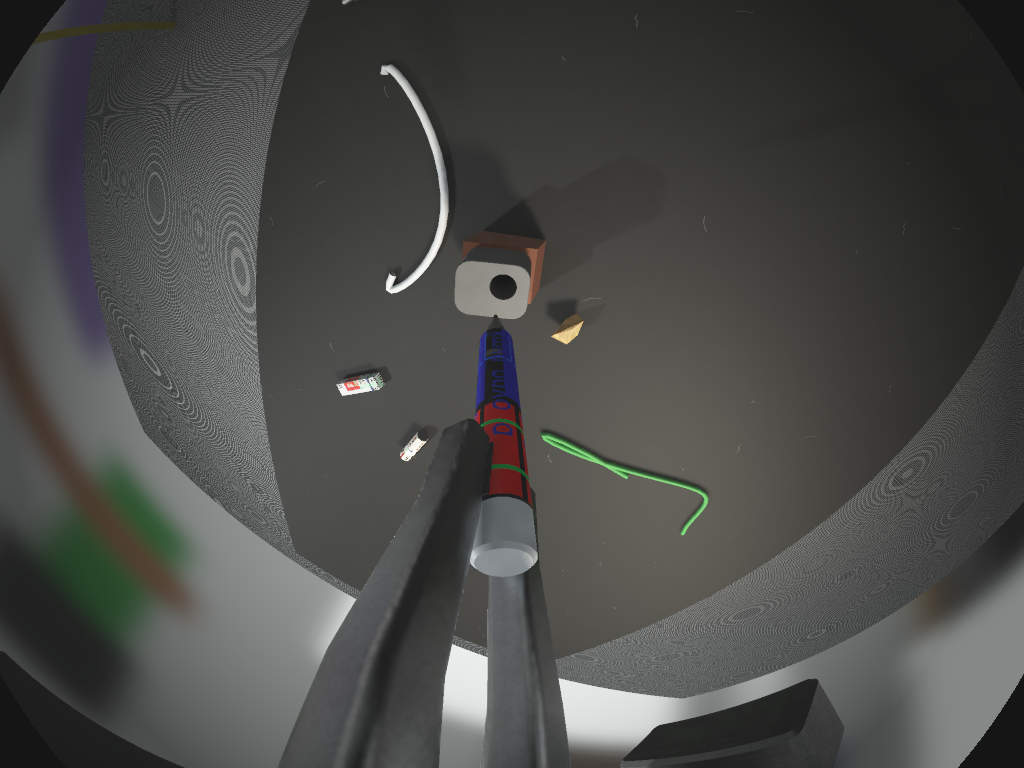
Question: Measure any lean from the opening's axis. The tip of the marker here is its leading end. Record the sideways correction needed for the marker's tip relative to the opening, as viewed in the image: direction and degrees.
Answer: Right, 6°
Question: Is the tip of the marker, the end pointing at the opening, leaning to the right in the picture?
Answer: No
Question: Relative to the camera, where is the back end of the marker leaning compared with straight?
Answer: Toward the camera
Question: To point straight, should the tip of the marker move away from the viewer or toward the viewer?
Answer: toward
